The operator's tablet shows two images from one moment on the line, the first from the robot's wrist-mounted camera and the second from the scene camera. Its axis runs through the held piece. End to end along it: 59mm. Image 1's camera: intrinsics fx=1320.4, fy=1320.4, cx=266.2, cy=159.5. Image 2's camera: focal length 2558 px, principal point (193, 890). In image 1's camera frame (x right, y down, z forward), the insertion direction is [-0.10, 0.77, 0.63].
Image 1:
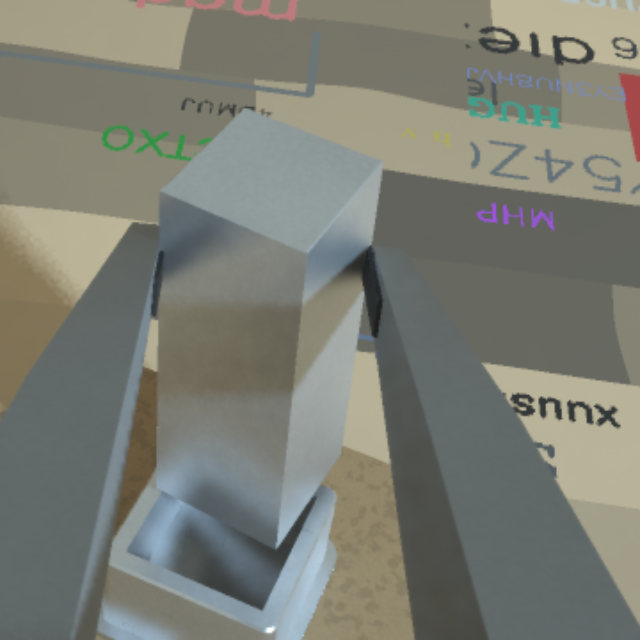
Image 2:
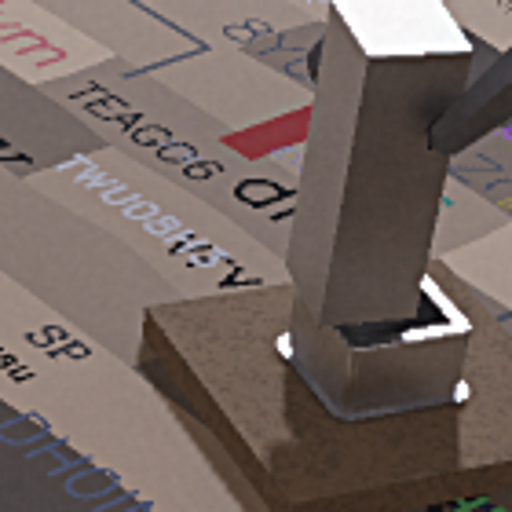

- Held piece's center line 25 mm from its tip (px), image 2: (370, 183)
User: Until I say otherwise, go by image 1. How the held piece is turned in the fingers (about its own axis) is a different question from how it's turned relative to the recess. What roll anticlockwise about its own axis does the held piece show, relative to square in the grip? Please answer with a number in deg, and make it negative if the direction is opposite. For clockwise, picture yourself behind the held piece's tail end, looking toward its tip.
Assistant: -27.7
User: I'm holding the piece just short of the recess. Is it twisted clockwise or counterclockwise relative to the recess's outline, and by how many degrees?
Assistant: Clockwise, 6.9 degrees.
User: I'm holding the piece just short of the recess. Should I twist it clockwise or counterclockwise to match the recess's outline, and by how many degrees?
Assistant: Counterclockwise, 6.9 degrees.
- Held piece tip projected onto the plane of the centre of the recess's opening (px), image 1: (248, 485)
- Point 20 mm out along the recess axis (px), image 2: (398, 215)
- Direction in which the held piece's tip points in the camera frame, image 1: [-0.06, 0.78, 0.62]
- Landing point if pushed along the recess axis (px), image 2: (347, 307)
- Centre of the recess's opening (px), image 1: (224, 523)
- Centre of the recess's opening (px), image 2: (383, 303)
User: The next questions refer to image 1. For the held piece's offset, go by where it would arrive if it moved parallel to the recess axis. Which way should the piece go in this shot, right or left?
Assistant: It should go left.
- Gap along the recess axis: 3.5 mm
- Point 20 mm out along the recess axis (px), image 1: (235, 438)
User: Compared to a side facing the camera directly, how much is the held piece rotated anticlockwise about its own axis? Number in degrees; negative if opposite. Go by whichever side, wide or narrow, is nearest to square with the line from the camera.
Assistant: -26.5
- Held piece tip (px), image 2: (349, 292)
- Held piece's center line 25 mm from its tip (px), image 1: (259, 359)
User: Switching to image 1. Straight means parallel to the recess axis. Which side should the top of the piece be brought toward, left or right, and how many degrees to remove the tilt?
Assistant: Right, 2.4°
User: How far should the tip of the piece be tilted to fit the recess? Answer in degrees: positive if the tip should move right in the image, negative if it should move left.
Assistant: -2.4°
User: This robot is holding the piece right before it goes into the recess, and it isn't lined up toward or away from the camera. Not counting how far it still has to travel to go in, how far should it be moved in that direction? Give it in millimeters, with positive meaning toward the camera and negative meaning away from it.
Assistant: +7.5 mm
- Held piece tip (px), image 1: (250, 471)
